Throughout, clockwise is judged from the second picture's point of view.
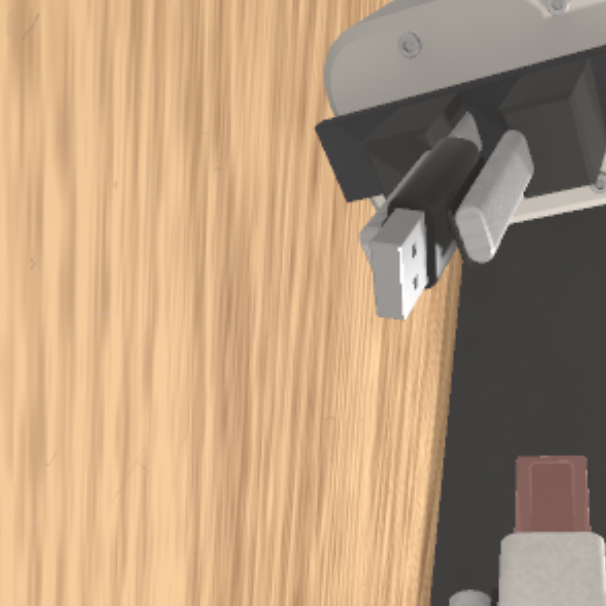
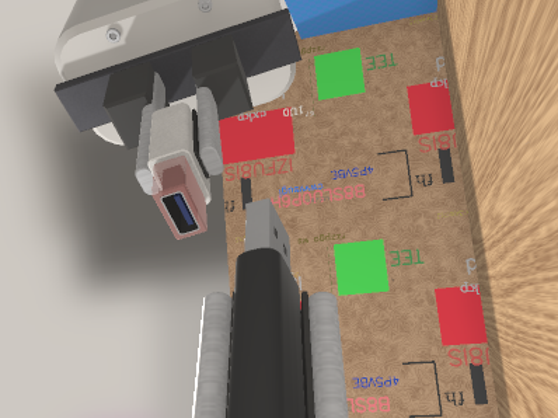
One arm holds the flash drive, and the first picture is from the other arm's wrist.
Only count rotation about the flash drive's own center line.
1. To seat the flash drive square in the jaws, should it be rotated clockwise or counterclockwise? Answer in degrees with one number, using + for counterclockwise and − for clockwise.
-19
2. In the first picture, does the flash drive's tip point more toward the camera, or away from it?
toward
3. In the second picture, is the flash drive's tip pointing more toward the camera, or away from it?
away
